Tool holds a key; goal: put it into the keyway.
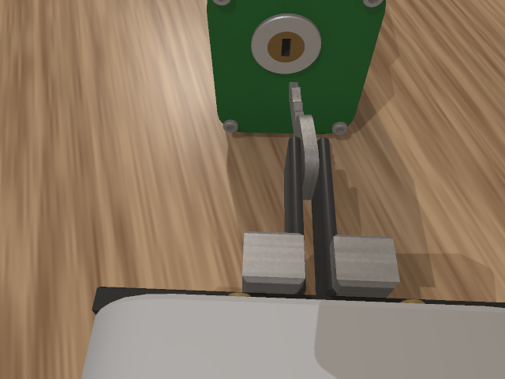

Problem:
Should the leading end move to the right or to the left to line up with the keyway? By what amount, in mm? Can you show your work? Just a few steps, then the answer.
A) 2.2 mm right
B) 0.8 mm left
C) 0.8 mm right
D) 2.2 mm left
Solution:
Leading end at (293, 84), keyway at (286, 47)
Gap along the axis ≈ 18.5 mm
Pushed straight in, it lands at (292, 47)
Its miss has a component of 6.2 px to the right
Scale that way ≈ 2.83 px/mm
Offset = 6.2 / 2.83 = 2.2 mm
So: D
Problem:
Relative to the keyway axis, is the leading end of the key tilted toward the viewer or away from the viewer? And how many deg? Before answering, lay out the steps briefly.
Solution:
If it were straight, the key would be seen about 43° from end-on
It's seen about 44° from end-on
Its rear end leans 44 - 43 = 1° away from the viewer, so its leading end points toward the viewer
So: toward, 1 deg
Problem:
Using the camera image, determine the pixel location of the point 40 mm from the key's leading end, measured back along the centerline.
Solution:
(307, 185)
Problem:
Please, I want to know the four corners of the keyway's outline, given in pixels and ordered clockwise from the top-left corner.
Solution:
(282, 38), (291, 38), (289, 56), (281, 56)
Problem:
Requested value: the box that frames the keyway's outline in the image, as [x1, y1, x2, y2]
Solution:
[281, 38, 291, 56]
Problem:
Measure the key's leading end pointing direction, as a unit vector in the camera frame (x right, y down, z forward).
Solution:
[-0.05, -0.84, 0.53]
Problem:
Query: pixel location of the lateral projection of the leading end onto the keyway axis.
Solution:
(286, 84)
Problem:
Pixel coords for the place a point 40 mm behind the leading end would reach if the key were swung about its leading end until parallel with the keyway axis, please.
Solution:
(296, 185)
